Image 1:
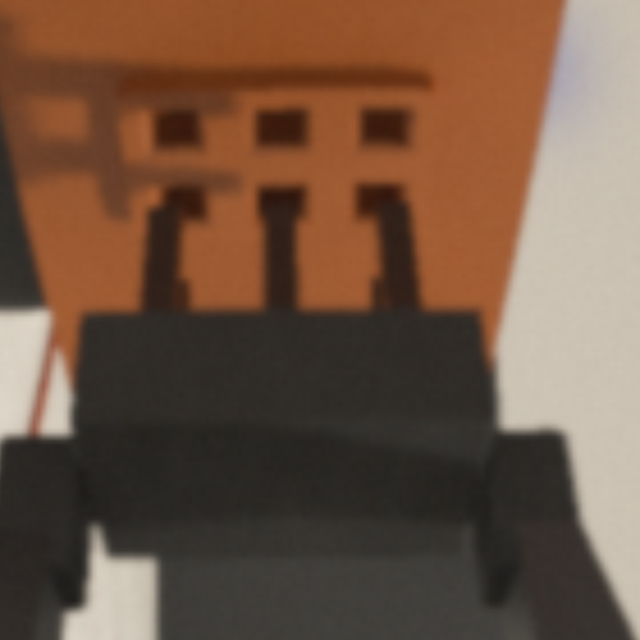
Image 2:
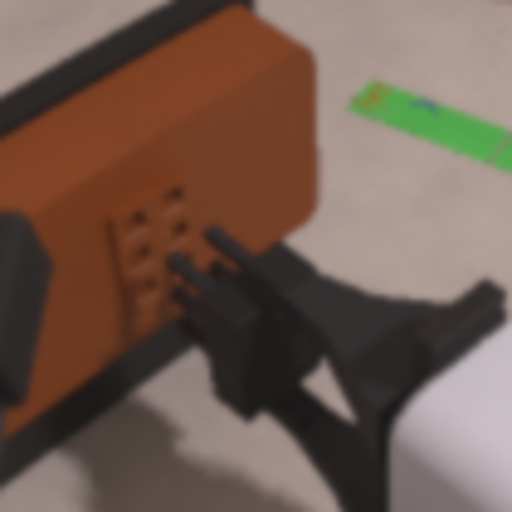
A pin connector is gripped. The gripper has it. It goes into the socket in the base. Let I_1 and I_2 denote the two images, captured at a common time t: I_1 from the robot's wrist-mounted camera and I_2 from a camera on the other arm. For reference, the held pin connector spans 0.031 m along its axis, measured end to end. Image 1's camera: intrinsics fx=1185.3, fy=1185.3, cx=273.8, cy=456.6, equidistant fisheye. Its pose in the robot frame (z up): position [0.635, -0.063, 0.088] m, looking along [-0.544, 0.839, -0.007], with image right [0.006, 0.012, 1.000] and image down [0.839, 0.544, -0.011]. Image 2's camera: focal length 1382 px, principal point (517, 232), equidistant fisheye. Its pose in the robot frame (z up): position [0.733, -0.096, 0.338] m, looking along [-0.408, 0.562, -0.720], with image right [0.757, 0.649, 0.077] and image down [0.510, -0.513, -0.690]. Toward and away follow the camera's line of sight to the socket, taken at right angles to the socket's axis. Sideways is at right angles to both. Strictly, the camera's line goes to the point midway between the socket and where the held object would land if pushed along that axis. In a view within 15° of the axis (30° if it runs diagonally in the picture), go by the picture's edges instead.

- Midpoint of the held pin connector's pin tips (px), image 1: (280, 252)
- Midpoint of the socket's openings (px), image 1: (279, 169)
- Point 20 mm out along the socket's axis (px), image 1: (280, 296)
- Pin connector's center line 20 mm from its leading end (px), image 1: (281, 401)
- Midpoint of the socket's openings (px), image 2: (160, 246)
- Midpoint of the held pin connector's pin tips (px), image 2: (194, 278)
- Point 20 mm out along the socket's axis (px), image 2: (212, 288)
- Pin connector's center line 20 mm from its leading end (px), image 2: (249, 322)
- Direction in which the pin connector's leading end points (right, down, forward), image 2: [-0.76, -0.51, 0.41]
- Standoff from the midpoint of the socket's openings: 14.4 mm
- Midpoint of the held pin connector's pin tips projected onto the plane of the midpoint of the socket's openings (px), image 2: (157, 248)
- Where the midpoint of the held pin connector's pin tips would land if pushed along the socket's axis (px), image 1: (278, 163)
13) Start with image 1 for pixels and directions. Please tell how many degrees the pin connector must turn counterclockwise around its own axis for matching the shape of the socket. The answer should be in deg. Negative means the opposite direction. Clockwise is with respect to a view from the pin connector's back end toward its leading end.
0
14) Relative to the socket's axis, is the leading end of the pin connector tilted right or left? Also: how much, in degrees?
0°
